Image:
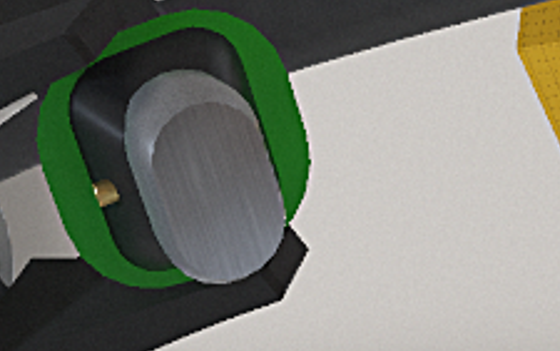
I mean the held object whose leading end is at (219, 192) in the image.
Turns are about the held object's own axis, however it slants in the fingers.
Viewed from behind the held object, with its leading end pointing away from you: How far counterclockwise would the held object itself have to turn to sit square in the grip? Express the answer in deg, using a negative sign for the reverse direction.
-19

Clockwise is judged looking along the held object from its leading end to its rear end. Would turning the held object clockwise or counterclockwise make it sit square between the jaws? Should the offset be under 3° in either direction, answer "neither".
Counterclockwise

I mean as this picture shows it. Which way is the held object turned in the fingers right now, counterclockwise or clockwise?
Clockwise

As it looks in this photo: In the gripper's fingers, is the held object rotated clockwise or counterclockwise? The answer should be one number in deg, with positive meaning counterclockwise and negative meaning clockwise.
-19
